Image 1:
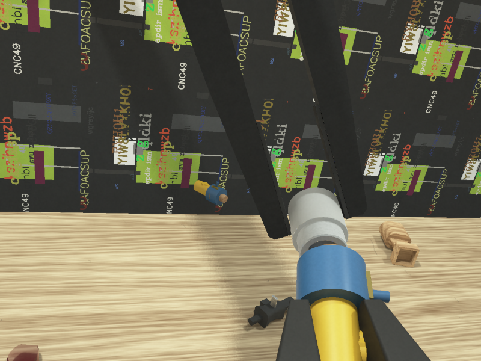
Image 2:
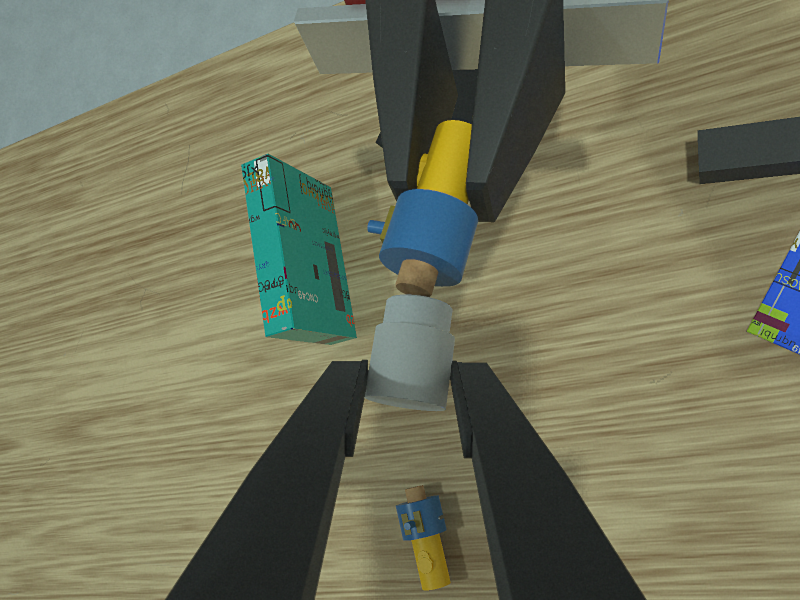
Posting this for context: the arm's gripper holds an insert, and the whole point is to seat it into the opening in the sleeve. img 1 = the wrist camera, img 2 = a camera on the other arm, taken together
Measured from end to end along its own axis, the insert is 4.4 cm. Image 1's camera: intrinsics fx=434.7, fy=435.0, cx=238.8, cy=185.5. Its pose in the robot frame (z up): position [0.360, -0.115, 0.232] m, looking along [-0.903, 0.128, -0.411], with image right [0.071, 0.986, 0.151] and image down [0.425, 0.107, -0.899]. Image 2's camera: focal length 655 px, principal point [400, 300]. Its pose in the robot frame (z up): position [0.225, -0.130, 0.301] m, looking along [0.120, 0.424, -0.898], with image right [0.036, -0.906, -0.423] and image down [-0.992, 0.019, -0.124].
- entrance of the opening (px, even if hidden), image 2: [419, 304]
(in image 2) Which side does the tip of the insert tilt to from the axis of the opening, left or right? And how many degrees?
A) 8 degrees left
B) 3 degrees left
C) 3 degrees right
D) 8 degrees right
A
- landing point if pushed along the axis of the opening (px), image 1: [328, 247]
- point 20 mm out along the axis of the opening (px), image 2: [431, 227]
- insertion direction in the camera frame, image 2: [-0.15, 0.95, -0.26]
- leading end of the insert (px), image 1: [330, 252]
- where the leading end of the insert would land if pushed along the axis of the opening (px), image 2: [411, 300]
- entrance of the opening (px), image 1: [323, 253]
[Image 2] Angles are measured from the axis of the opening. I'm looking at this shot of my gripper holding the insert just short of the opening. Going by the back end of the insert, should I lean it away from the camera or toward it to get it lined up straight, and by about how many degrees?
Toward the camera, 3°
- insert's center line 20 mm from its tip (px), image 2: [435, 217]
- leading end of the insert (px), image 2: [413, 290]
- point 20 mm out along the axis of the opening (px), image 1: [334, 301]
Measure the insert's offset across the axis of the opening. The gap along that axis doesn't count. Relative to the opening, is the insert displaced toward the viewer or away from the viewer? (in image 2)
Toward the viewer
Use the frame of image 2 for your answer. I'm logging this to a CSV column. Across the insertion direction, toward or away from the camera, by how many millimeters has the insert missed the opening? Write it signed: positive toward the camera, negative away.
2.1
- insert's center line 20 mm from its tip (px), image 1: [332, 306]
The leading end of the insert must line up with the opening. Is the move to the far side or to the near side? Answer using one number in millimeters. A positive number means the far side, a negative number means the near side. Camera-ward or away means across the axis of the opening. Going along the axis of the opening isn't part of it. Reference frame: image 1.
2.1
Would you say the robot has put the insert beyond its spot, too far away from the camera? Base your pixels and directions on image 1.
No
